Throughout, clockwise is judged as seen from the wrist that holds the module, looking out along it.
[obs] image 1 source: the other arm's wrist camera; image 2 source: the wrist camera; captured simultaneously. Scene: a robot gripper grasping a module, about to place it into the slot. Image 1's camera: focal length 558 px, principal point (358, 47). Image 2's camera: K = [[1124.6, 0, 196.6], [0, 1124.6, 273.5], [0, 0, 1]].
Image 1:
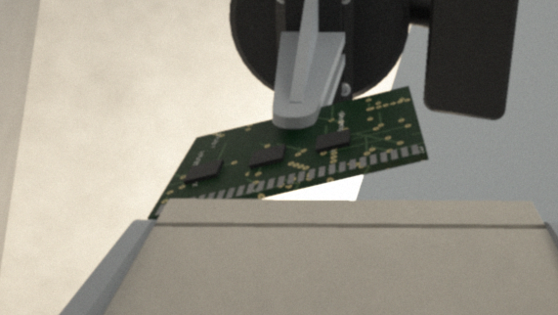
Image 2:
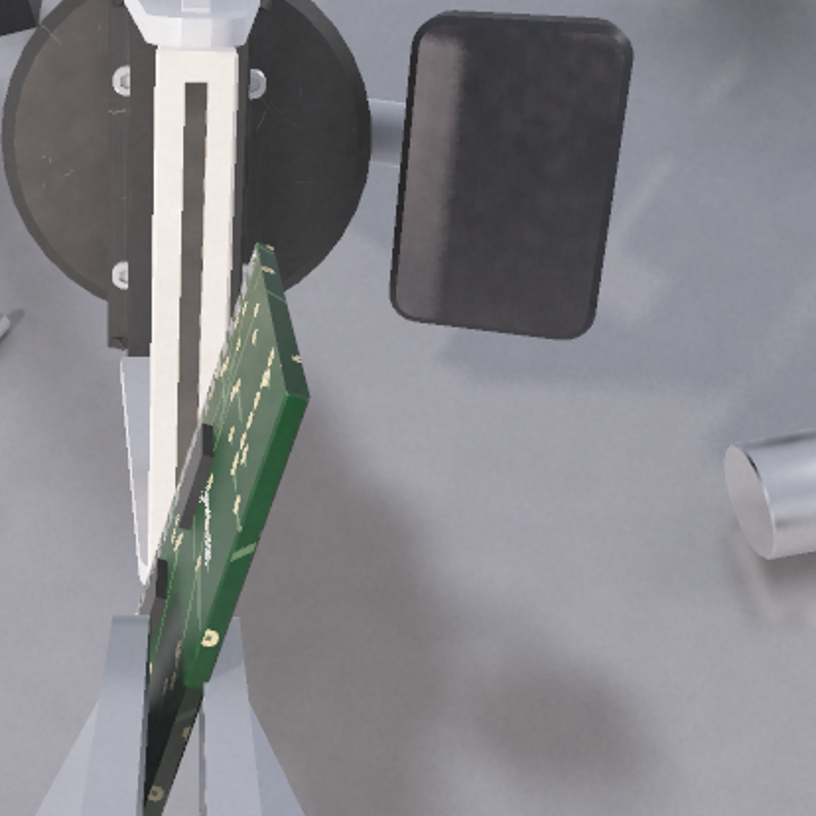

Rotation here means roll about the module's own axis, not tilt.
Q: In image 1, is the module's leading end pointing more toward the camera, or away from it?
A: toward

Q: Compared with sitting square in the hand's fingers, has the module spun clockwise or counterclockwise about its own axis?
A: clockwise

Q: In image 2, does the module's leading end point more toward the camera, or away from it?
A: away
